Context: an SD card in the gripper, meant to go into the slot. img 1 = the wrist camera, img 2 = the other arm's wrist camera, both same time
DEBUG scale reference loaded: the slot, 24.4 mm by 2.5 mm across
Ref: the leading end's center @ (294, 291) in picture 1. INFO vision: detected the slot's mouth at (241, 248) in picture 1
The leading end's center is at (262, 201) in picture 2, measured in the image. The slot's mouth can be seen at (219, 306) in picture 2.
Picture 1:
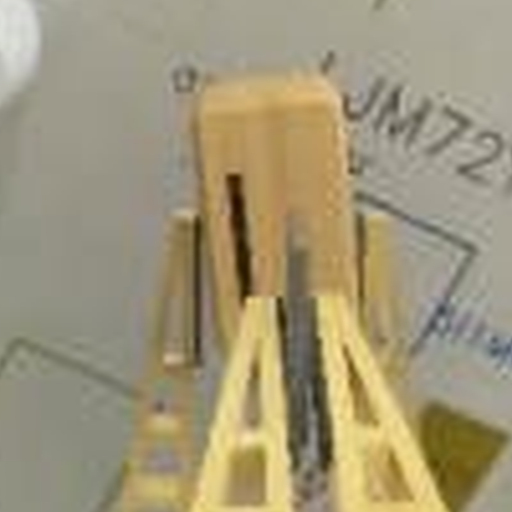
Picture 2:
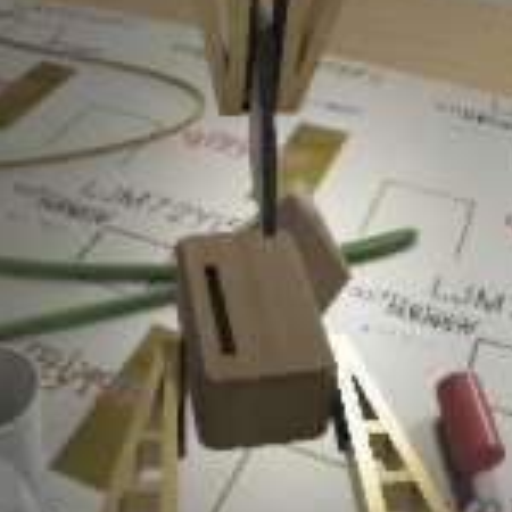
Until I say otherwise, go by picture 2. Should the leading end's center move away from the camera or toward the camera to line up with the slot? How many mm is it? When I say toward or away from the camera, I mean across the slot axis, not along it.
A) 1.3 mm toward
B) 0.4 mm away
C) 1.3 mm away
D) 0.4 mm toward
A
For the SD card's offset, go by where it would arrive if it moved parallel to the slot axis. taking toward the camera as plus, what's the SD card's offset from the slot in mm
-1.3 mm
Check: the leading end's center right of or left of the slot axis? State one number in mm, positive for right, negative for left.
6.7
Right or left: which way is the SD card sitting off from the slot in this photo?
right
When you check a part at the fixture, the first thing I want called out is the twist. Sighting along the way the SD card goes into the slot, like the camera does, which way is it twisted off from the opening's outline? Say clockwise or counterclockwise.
clockwise
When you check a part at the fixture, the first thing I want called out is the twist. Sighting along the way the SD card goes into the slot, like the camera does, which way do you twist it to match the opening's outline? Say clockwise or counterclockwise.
counterclockwise
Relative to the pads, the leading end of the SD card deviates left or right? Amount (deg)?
right, 3 degrees
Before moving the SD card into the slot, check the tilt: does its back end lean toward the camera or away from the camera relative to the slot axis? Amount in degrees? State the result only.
away, 7 degrees
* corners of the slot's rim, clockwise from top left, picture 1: (225, 174), (241, 172), (257, 319), (241, 320)
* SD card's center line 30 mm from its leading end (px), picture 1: (299, 346)
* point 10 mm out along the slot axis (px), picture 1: (243, 268)
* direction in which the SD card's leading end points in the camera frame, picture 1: [0.05, -0.02, 1.00]
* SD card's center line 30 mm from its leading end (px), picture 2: (258, 22)
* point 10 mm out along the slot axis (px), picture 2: (220, 263)
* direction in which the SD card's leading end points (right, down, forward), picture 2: [0.05, 0.91, 0.42]
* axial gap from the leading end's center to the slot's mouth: 22.0 mm
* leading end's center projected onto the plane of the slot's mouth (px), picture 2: (257, 303)
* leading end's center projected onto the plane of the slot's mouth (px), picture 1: (285, 243)
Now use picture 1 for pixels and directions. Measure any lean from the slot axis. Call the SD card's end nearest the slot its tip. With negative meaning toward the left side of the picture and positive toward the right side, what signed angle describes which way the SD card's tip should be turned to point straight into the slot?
-2°
